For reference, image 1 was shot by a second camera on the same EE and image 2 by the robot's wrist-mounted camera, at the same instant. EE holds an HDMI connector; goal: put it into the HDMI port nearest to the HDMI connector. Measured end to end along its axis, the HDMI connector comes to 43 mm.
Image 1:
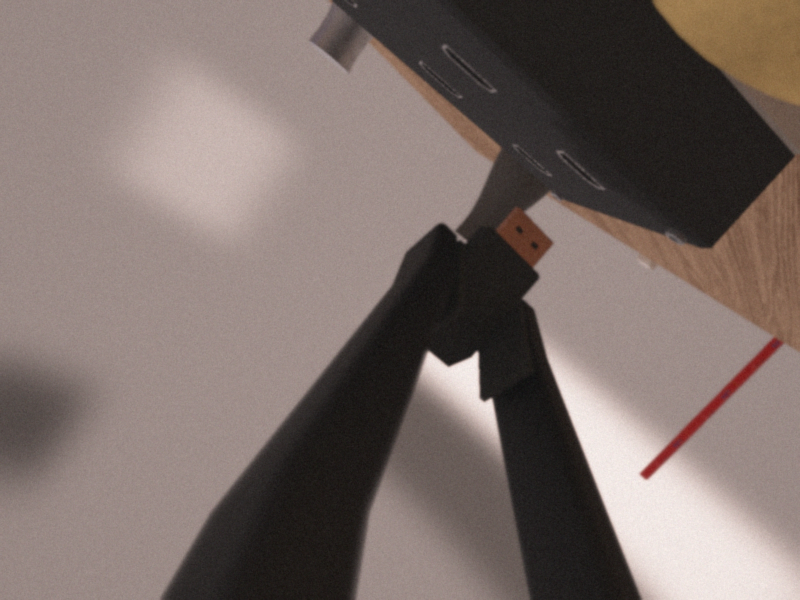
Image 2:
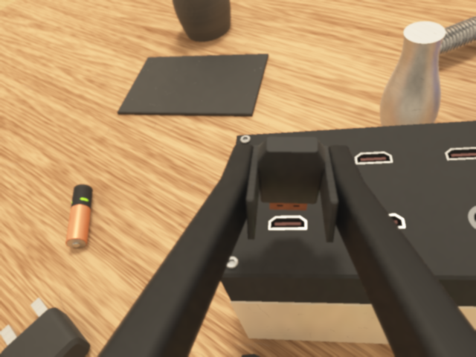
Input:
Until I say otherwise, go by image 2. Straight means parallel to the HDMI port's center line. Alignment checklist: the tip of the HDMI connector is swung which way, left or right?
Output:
left
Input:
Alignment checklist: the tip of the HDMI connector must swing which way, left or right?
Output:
right
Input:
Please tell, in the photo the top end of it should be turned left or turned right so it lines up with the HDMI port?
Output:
left
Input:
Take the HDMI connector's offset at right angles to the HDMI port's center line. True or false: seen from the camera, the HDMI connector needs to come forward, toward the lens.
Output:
False
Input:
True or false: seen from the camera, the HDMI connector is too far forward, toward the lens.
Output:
True
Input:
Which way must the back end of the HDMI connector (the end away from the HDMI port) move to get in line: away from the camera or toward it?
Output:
Away from the camera
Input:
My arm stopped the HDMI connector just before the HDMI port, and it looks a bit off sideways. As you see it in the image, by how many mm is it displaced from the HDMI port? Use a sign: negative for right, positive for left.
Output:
-1.3 mm
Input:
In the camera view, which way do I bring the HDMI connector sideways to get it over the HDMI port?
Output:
To the left
